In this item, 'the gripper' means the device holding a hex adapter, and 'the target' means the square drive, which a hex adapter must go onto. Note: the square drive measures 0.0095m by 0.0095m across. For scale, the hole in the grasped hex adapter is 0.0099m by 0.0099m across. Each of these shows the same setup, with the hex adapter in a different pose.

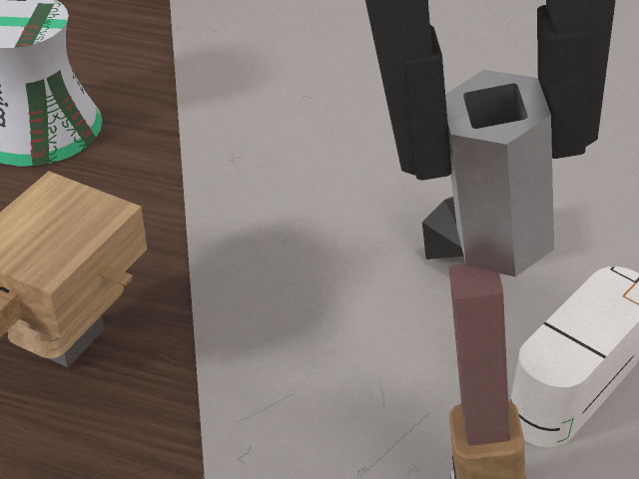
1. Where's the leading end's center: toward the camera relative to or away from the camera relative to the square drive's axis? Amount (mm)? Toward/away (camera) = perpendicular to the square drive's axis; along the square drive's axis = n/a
Away, 9.7 mm
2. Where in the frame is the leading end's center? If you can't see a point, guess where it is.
(504, 239)
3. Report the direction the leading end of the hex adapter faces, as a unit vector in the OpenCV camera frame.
[0.17, 0.66, 0.74]

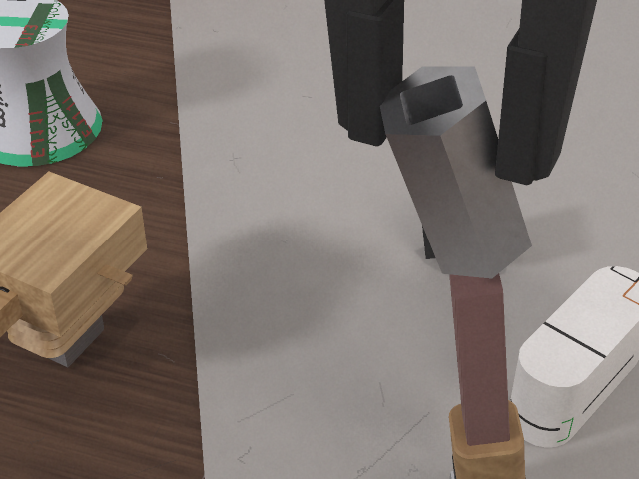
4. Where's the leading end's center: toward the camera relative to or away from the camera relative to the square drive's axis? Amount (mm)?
Away, 1.4 mm
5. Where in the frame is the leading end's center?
(482, 243)
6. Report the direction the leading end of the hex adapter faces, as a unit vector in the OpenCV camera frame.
[0.34, 0.68, 0.65]

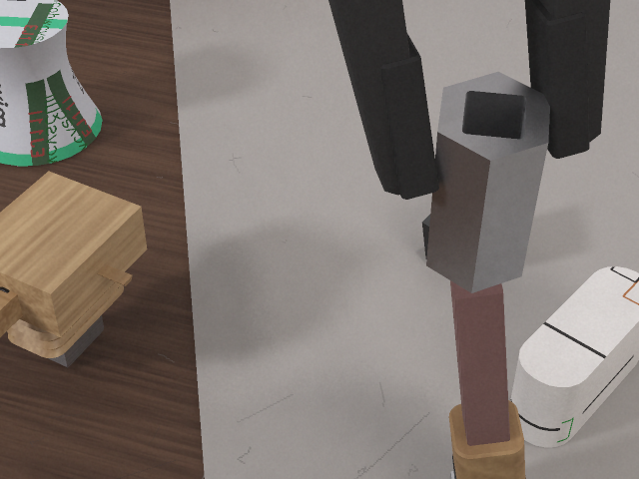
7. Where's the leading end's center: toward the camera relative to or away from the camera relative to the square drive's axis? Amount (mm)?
Toward, 3.0 mm
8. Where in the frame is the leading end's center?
(475, 250)
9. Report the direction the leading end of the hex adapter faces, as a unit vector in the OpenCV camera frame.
[0.02, 0.62, 0.79]

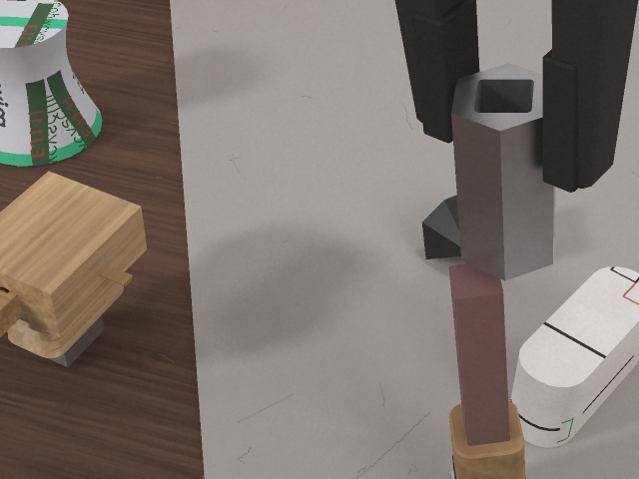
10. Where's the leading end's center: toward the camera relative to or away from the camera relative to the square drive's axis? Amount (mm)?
Away, 6.1 mm
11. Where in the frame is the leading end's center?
(508, 245)
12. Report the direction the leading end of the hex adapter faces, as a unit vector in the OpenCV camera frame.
[0.13, 0.73, 0.67]

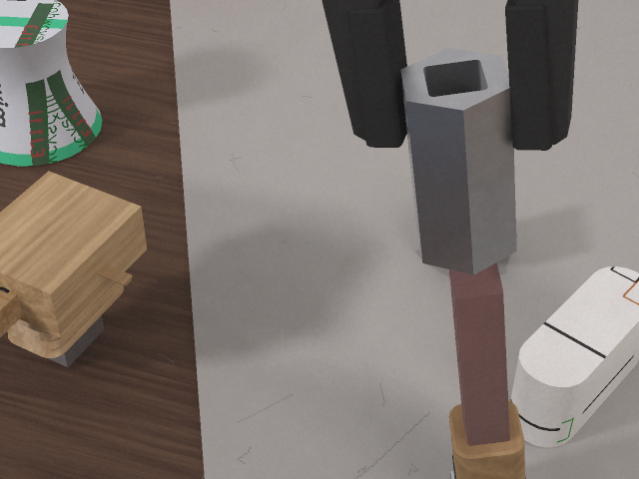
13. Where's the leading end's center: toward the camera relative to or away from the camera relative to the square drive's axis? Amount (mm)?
Toward, 0.2 mm
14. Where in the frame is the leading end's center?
(465, 241)
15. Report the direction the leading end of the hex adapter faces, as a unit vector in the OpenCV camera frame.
[0.13, 0.76, 0.63]
